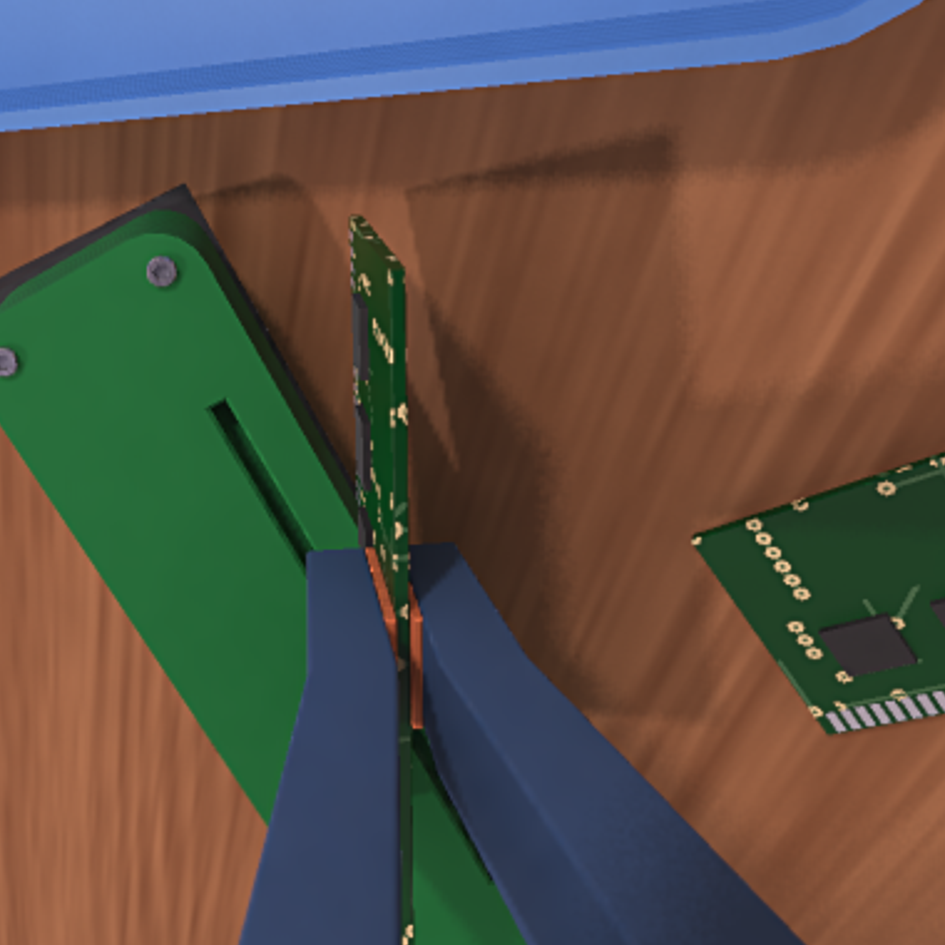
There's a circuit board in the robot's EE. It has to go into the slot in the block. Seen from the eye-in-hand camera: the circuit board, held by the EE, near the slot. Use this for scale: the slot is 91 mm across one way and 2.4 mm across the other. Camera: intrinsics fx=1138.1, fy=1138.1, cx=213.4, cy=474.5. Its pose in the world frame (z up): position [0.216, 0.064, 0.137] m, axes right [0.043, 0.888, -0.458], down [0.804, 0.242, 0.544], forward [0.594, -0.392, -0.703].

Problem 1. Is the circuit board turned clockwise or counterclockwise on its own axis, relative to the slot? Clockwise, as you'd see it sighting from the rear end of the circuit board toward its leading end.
Clockwise

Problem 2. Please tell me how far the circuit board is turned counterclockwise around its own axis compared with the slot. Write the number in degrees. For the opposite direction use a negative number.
-25
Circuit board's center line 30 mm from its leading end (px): [394, 644]
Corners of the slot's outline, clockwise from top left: [215, 419], [231, 410], [501, 870], [487, 876]
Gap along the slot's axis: 0 mm
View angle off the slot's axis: 31°

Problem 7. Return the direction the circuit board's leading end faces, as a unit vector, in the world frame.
[0.27, -0.45, -0.85]
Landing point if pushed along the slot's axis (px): [364, 538]

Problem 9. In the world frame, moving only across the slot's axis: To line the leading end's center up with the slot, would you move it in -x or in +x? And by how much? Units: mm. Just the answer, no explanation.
+x, 19 mm

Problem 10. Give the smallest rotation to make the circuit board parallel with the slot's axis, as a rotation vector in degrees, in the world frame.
[0, 0, 0]
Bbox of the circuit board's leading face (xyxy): [349, 232, 376, 792]

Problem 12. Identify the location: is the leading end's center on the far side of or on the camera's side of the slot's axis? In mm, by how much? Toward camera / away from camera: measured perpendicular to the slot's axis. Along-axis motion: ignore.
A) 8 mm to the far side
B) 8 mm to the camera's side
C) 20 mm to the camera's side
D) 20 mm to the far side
C

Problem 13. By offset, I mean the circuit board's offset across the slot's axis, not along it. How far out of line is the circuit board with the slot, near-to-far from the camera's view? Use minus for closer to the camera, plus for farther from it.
-20 mm
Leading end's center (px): [364, 539]
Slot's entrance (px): [370, 662]
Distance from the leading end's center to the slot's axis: 20 mm
